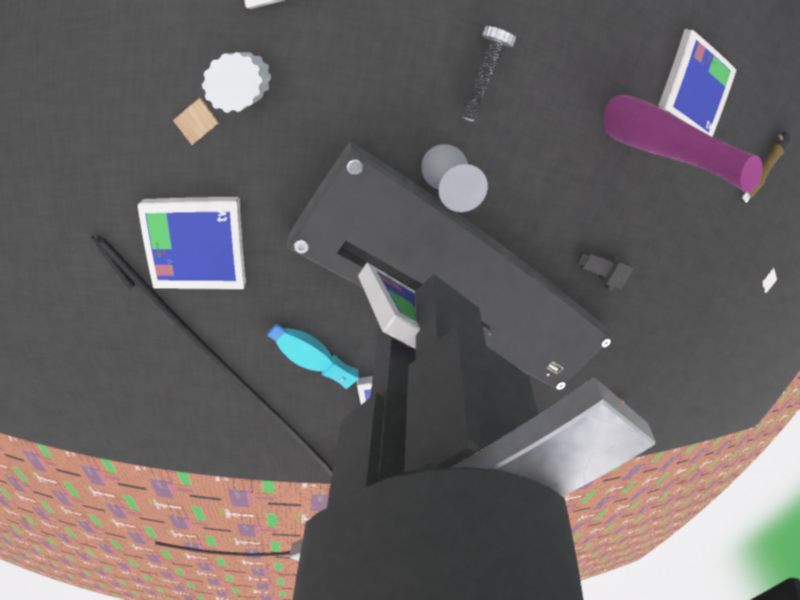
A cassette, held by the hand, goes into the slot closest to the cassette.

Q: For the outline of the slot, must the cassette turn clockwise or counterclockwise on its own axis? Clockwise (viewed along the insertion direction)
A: counterclockwise
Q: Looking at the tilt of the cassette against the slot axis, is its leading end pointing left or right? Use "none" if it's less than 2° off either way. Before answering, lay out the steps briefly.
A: Leading end at (410, 297)
10 mm back along its center line: (417, 307)
If it were straight, that would be at (414, 310)
The difference has a component of 3.3 px right
At about 2.4 px/mm, that's 3.3 / 2.4 = 1.4 mm
Its back end leans asin(1.4 / 10) = 8° that way, so its leading end points left
Final answer: left
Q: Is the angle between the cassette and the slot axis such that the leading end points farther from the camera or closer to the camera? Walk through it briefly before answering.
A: If it were straight, the cassette would be seen about 36° from end-on
It's seen about 29° from end-on
Its back end leans 36 - 29 = 7° closer to the camera, so its leading end points farther from the camera
Final answer: farther
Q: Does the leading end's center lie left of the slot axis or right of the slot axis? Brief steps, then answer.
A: Leading end at (410, 297), slot at (387, 272)
Gap along the axis ≈ 23.8 mm
Pushed straight in, it lands at (402, 269)
Its miss has a component of 15.4 px right
Scale that way ≈ 2.06 px/mm
Offset = 15.4 / 2.06 = 7.5 mm
Final answer: right
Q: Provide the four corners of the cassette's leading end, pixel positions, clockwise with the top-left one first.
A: (367, 263), (456, 317), (448, 326), (359, 274)
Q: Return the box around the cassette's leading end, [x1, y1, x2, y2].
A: [359, 263, 456, 326]
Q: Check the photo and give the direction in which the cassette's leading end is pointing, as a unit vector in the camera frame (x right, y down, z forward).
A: [-0.25, -0.42, 0.87]
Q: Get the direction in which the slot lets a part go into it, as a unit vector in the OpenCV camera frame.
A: [-0.15, -0.56, 0.81]
